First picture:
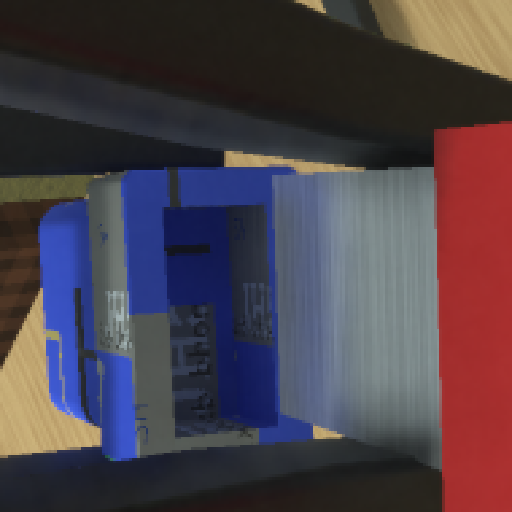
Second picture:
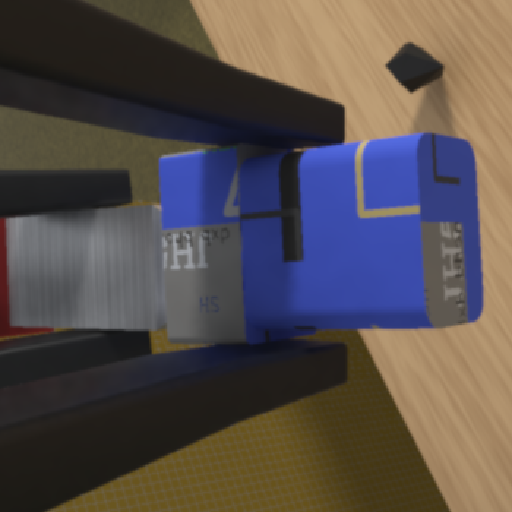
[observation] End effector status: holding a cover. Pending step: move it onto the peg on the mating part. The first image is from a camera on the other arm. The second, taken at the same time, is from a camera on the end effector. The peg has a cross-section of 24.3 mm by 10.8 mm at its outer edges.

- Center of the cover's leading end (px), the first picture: (221, 319)
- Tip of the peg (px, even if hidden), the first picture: (320, 291)
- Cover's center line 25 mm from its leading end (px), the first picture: (164, 312)
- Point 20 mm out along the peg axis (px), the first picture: (263, 283)
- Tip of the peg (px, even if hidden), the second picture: (182, 266)
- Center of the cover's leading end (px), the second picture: (201, 248)
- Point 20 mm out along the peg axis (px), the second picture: (260, 264)
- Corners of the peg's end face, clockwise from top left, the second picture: (167, 214), (192, 214), (196, 315), (171, 319)
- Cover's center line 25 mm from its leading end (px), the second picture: (310, 240)
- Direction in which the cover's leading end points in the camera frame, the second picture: [-0.84, 0.06, 0.53]
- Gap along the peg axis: 12.4 mm
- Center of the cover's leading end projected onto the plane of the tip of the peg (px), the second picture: (154, 250)
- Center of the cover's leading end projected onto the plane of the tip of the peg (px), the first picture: (254, 326)

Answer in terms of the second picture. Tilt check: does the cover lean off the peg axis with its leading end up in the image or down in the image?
Down

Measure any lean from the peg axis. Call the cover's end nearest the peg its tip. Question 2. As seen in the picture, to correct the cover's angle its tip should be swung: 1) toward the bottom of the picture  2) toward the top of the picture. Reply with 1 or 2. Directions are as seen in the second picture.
2

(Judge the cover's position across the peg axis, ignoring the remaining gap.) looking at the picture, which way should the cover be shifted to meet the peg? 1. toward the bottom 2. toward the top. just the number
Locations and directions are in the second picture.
1

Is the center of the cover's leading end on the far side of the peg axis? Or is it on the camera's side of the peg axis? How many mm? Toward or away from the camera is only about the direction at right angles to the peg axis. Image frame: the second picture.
7.2 mm to the camera's side

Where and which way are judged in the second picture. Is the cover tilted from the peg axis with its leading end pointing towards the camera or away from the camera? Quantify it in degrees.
0°

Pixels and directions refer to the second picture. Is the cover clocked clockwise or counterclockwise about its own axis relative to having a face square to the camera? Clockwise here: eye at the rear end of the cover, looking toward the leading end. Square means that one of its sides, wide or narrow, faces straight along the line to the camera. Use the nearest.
Clockwise
